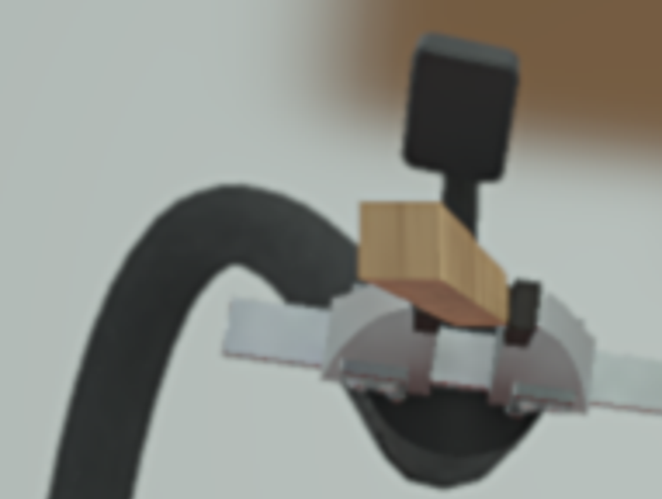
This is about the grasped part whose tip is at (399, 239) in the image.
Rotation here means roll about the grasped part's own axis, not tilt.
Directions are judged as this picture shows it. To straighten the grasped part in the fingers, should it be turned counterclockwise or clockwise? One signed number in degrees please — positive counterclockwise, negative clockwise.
-9
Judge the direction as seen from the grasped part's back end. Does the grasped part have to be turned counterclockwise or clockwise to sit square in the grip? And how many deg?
9° counterclockwise
